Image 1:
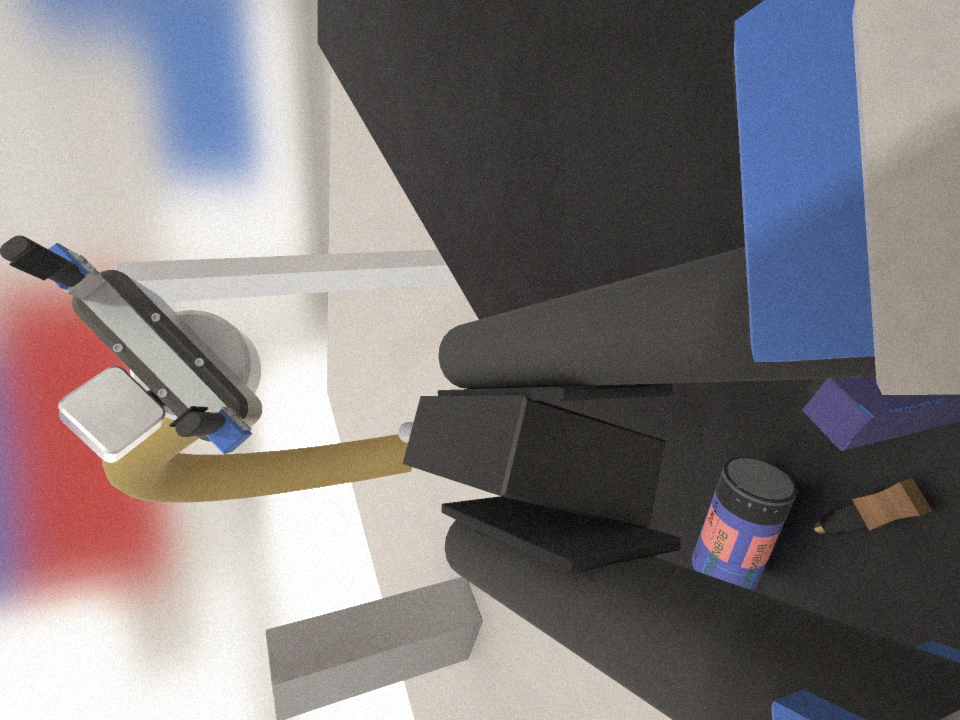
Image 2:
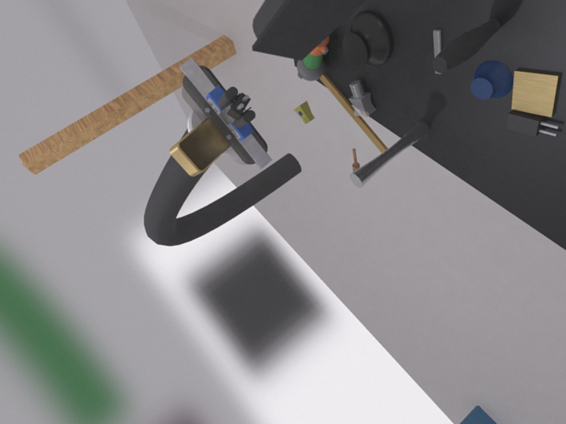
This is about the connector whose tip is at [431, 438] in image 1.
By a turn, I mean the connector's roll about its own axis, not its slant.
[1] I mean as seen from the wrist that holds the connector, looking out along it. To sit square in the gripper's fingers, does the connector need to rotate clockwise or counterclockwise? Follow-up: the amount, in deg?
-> Counterclockwise, 18 degrees
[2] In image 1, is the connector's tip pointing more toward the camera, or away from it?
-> Away
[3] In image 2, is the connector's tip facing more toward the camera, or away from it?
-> Toward
